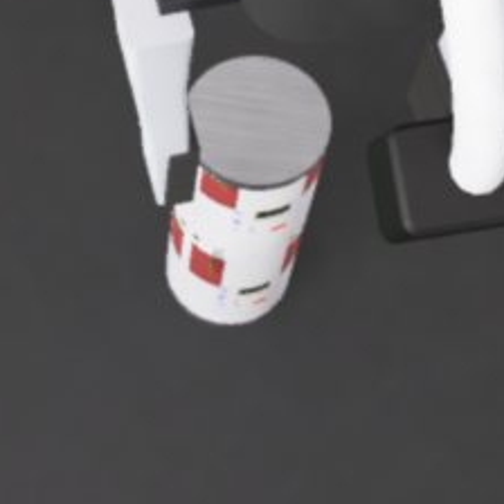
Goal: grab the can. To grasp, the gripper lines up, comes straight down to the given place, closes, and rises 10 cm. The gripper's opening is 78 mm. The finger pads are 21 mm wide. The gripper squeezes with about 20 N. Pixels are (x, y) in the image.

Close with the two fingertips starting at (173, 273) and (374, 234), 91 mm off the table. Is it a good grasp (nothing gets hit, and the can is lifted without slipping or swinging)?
No.
